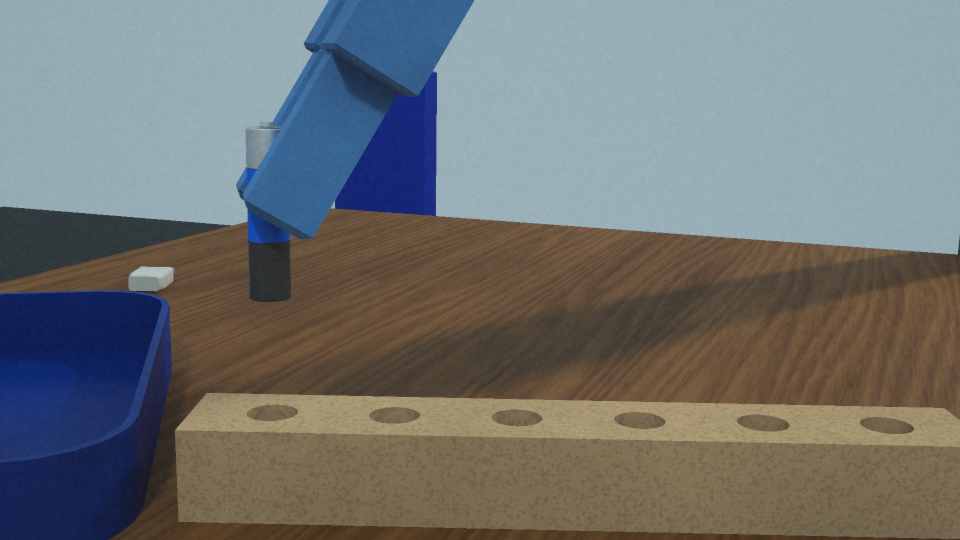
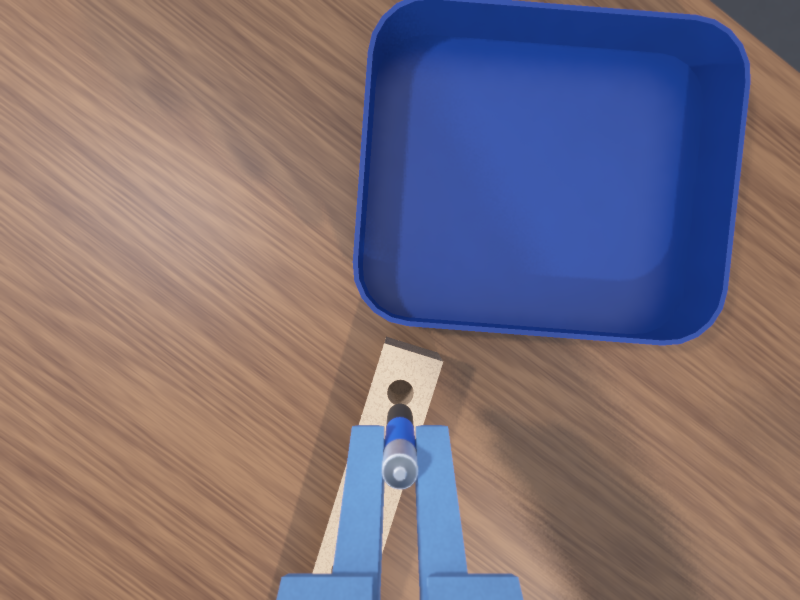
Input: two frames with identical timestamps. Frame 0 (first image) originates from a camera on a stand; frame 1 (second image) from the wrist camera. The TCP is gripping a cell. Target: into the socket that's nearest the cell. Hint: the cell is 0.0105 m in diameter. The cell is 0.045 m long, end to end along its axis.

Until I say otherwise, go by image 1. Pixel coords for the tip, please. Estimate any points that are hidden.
(270, 298)

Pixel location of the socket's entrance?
(272, 412)

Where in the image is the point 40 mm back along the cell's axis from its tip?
(267, 143)

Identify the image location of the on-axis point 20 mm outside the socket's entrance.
(270, 339)

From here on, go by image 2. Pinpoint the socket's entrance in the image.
(400, 392)

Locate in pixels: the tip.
(400, 415)

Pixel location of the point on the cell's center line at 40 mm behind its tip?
(400, 465)

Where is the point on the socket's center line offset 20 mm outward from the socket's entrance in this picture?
(400, 406)

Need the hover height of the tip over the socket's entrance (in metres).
0.0308 m

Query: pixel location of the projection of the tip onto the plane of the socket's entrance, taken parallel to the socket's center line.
(400, 393)

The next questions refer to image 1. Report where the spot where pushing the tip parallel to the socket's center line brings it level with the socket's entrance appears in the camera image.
(272, 412)

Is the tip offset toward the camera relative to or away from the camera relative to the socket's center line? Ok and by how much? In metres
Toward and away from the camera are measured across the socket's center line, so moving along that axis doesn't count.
Toward, 0.0002 m

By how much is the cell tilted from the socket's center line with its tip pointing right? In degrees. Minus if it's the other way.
0
